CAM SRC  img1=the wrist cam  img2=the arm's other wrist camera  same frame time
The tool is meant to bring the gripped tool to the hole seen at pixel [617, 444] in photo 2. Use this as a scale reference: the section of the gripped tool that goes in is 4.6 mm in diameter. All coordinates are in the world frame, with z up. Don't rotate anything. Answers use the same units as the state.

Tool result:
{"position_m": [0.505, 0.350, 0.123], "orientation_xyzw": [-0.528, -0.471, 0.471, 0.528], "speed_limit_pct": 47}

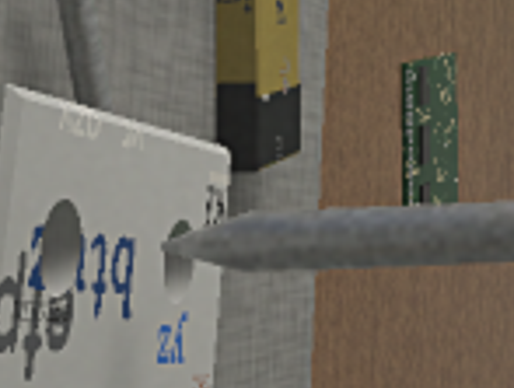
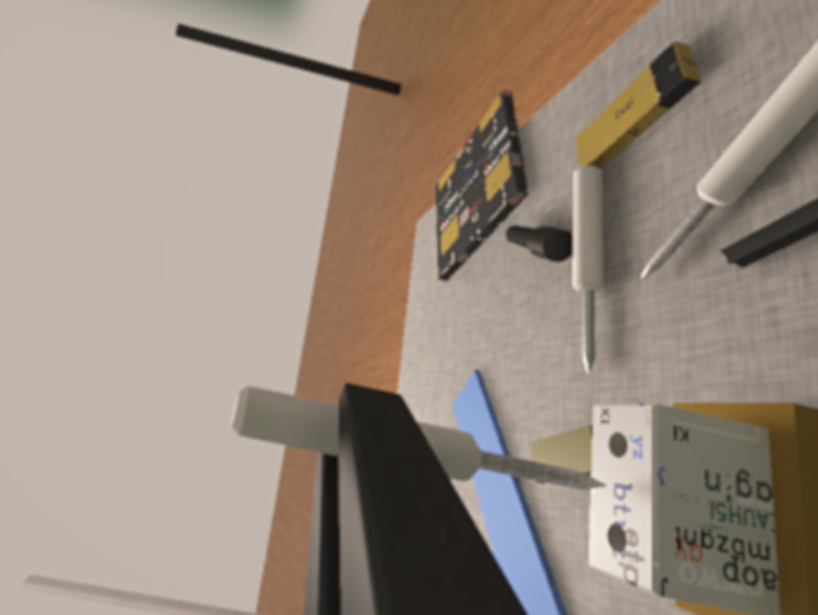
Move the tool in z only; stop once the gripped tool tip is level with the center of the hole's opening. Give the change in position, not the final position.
[0.000, 0.000, -0.003]
